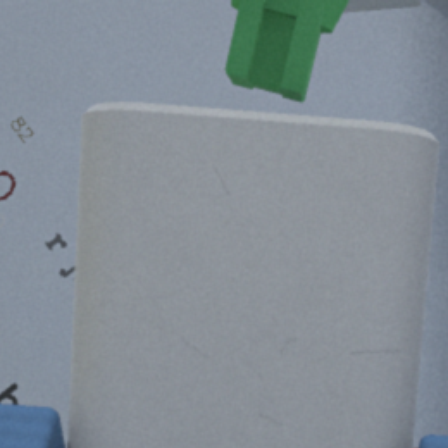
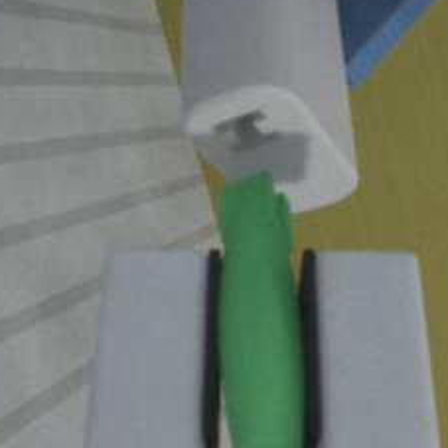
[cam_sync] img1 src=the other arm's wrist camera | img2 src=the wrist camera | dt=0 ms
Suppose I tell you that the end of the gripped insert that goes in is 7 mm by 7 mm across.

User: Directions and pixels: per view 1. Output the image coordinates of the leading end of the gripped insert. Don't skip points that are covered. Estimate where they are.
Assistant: (265, 88)
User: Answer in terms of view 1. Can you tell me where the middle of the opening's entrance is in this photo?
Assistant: (350, 136)
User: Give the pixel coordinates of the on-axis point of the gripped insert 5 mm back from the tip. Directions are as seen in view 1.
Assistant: (279, 31)
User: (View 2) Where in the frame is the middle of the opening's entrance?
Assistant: (247, 132)
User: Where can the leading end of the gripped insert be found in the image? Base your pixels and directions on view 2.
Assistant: (255, 193)
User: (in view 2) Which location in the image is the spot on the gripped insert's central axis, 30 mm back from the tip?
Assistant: (264, 396)
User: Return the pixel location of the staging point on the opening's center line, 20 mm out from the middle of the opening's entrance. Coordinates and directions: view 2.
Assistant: (252, 273)
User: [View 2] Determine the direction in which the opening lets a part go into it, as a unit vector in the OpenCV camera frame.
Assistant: [-0.04, -0.85, 0.53]
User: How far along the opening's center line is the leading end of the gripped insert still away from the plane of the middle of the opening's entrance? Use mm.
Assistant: 4.1 mm
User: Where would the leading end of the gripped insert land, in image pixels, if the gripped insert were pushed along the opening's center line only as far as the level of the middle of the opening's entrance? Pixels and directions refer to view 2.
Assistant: (254, 168)
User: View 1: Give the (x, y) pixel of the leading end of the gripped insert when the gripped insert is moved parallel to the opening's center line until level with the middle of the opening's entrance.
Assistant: (262, 135)
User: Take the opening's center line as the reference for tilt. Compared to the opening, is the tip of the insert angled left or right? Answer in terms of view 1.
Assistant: Left.
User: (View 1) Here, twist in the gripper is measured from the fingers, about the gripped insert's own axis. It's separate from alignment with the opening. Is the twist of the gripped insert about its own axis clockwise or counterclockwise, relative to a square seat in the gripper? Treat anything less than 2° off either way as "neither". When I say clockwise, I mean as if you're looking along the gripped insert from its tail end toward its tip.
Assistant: Counterclockwise
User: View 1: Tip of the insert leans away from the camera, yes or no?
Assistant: Yes
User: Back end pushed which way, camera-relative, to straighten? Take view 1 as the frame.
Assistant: Away from the camera.
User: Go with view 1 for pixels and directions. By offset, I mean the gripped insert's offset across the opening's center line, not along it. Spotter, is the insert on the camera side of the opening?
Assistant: No
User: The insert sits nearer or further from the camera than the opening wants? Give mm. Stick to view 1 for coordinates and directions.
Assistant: Further, 3.0 mm.
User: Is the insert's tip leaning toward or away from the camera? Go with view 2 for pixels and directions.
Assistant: It's leaning away from the camera.
